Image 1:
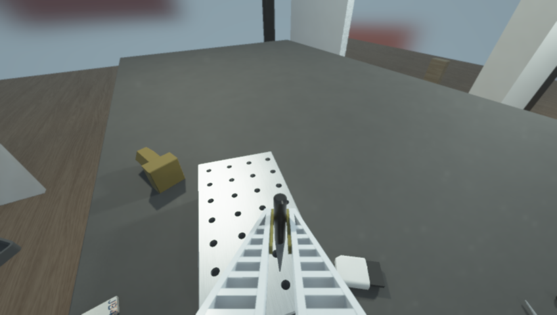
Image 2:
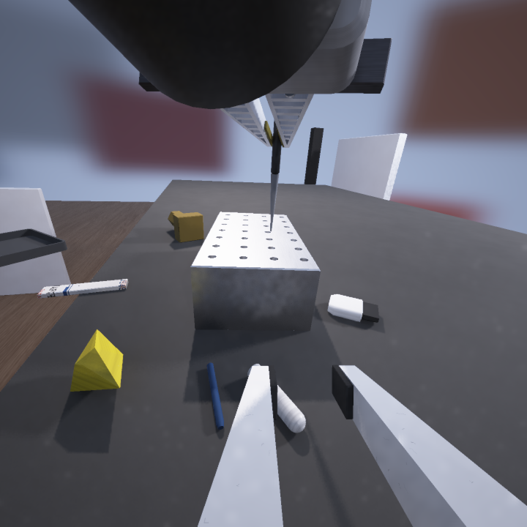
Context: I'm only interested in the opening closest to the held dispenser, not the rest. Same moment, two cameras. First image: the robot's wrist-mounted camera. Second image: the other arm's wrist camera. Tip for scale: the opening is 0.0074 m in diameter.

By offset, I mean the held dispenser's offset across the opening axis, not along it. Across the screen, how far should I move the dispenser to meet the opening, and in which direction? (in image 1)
4.3 mm to the right
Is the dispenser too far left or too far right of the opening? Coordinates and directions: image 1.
left
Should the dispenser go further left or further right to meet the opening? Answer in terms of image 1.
right
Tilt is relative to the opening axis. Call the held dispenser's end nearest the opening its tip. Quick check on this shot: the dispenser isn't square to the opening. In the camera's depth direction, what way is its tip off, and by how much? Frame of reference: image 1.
Away from the camera, 2.5°
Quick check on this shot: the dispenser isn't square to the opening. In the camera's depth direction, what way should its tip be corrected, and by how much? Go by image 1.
Toward the camera, 2.5°
